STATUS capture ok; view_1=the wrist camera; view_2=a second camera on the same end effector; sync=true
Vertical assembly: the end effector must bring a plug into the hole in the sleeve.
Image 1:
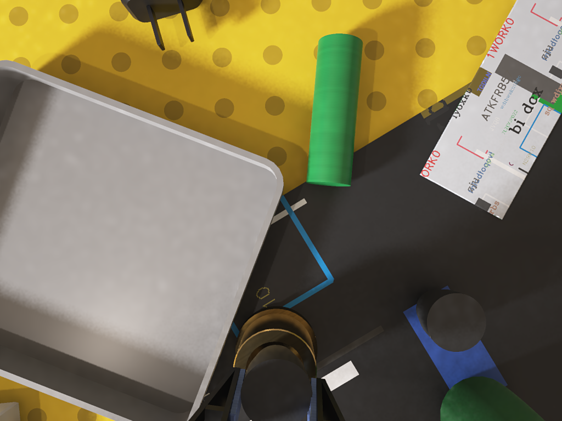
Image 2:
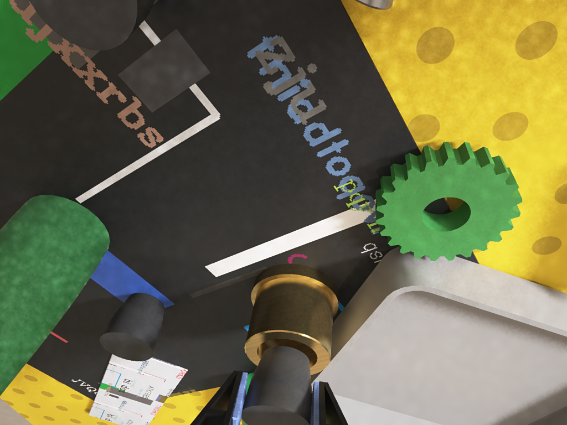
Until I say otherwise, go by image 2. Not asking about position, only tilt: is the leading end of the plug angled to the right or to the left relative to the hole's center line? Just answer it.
Right

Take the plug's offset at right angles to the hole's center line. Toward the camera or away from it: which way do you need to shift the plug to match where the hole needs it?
Toward

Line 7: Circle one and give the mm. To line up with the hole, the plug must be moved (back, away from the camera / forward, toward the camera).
Forward, toward the camera, 1.5 mm
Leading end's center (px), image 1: [275, 367]
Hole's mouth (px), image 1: [274, 370]
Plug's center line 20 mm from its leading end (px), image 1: [276, 391]
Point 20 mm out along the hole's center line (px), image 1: [273, 395]
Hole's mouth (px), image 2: [287, 355]
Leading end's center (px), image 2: [286, 358]
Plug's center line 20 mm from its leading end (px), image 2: [276, 415]
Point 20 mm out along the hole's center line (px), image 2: [279, 412]
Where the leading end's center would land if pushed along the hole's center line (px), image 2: [286, 357]
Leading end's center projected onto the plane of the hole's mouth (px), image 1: [275, 367]
